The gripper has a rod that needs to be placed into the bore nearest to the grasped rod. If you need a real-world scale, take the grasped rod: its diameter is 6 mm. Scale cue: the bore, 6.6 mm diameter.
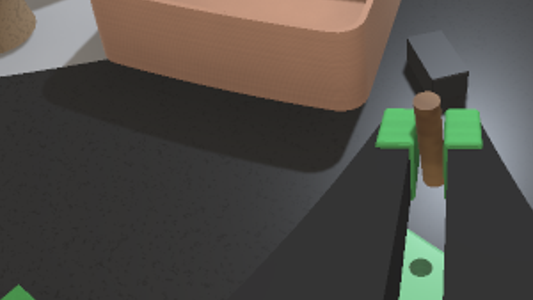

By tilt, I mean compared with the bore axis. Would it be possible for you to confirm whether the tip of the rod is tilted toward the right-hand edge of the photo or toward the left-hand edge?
It is tilted toward the right-hand edge.
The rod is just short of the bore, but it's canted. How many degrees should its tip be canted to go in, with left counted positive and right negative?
+5°
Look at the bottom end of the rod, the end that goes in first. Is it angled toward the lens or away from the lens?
away
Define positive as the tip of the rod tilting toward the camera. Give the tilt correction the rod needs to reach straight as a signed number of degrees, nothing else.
2
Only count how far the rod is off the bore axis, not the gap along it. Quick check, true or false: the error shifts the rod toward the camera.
False
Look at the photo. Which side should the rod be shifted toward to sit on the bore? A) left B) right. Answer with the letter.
A
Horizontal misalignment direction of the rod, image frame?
right
